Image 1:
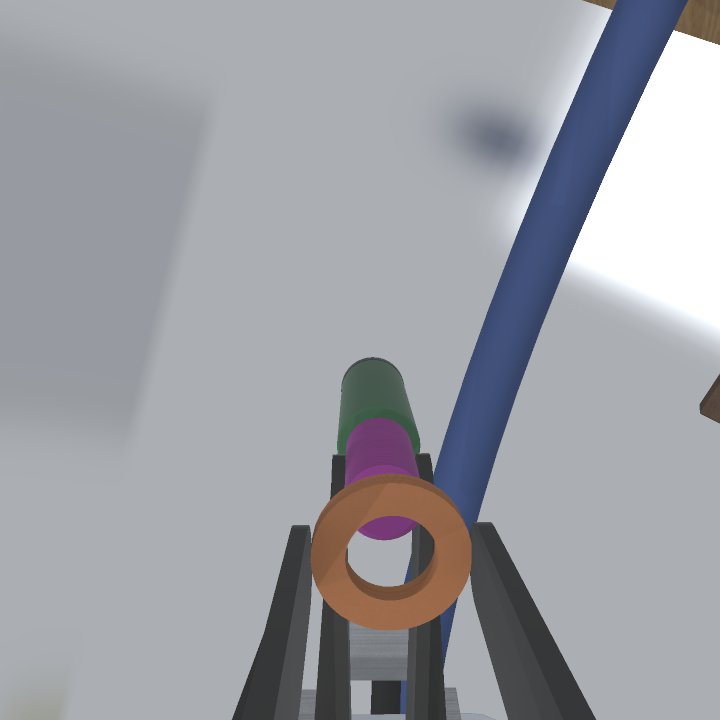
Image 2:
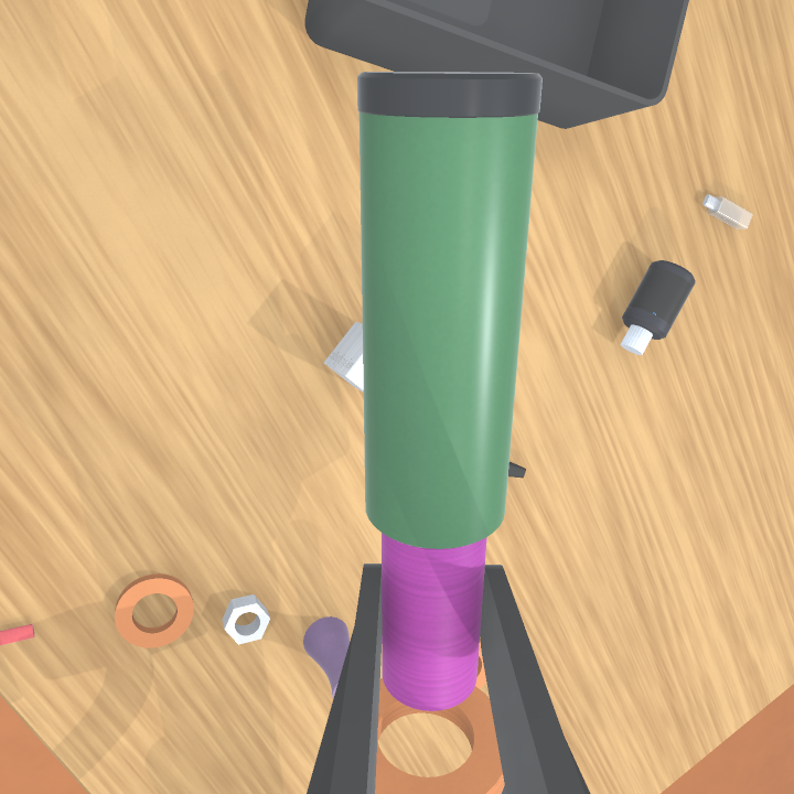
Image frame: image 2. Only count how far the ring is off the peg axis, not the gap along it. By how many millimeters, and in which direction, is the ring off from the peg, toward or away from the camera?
5.0 mm toward the camera
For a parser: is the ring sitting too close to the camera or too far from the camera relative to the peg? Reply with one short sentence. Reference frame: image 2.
It is too close to the camera.
